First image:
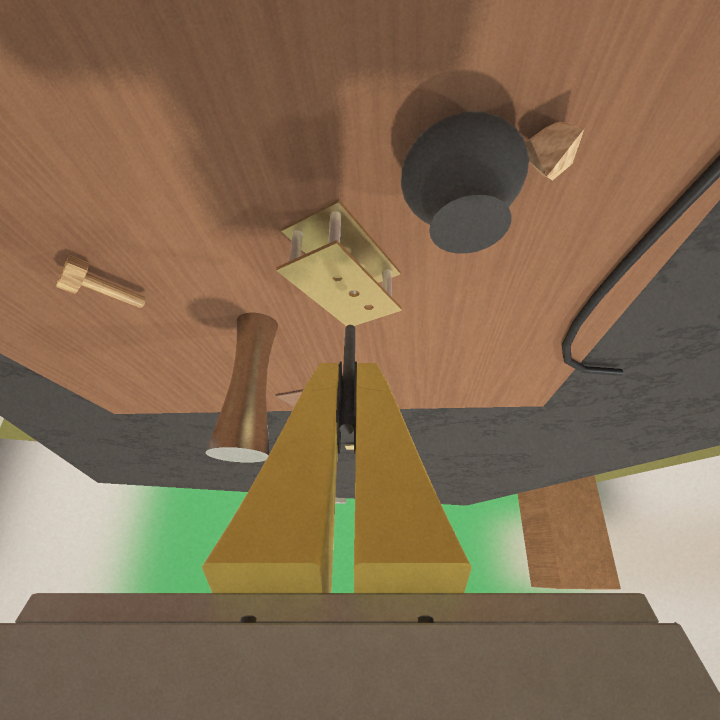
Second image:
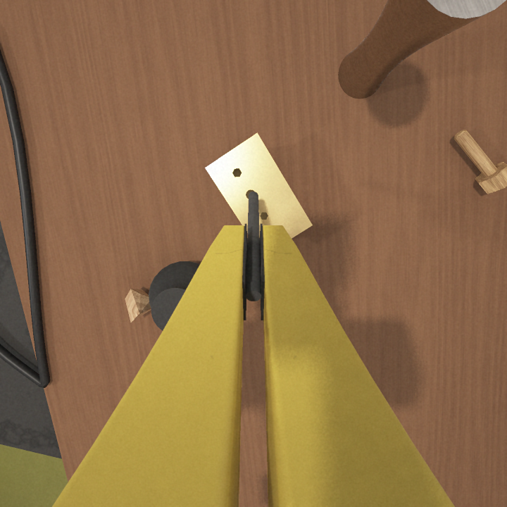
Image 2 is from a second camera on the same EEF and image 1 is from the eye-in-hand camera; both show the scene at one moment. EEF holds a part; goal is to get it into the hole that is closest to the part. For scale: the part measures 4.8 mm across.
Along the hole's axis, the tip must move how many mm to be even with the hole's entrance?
20.4 mm

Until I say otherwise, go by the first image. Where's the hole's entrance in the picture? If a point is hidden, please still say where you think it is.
[353, 293]

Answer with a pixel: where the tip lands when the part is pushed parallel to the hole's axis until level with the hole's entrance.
[351, 292]

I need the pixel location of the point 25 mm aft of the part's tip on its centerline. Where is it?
[349, 360]

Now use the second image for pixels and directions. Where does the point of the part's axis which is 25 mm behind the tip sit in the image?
[253, 224]

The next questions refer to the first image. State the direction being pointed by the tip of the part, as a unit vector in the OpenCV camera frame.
[0.00, -0.58, 0.82]

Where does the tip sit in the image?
[350, 329]

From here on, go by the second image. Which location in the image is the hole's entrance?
[250, 194]

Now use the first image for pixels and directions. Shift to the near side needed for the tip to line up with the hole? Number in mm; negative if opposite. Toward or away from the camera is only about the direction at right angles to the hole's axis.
-0.8

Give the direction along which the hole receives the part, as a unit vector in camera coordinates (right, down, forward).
[0.02, -0.89, 0.45]

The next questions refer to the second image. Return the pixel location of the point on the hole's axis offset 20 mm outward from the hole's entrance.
[251, 194]

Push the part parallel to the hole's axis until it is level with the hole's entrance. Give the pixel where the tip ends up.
[252, 196]

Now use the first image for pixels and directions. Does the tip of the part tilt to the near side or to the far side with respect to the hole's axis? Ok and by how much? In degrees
28° to the far side

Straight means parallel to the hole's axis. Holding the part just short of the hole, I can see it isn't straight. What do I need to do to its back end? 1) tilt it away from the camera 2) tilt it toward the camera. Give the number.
1

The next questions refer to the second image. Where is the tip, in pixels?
[253, 195]
